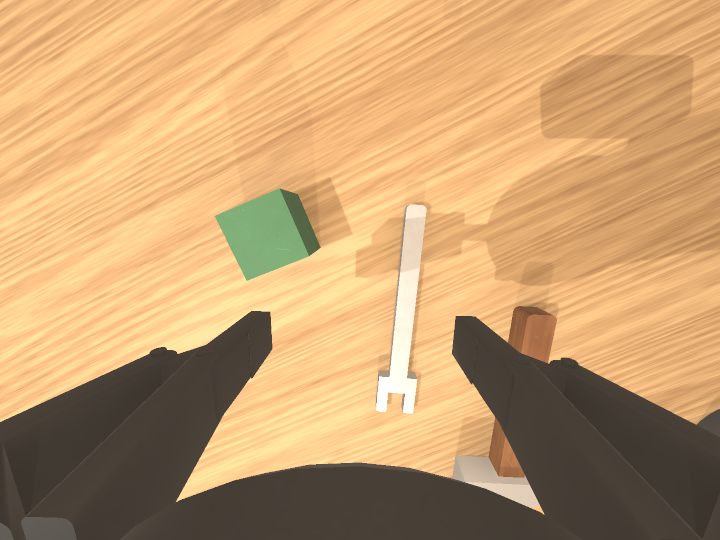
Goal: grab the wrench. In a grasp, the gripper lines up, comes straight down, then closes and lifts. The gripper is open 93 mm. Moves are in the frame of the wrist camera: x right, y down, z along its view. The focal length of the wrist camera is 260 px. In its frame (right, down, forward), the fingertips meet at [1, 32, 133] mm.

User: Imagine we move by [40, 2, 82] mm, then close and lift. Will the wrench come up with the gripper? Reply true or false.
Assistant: true

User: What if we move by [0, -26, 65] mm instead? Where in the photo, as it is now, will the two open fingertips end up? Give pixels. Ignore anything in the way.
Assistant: [300, 276] and [422, 279]

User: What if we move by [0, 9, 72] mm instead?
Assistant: [302, 320] and [420, 323]

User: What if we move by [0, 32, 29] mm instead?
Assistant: [287, 370] and [437, 374]

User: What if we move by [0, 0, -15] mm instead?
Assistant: [260, 338] and [466, 343]

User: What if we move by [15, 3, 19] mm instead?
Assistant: [308, 328] and [468, 332]

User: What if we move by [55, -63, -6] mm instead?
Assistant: [380, 203] and [572, 207]

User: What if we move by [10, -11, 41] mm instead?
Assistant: [307, 299] and [446, 302]
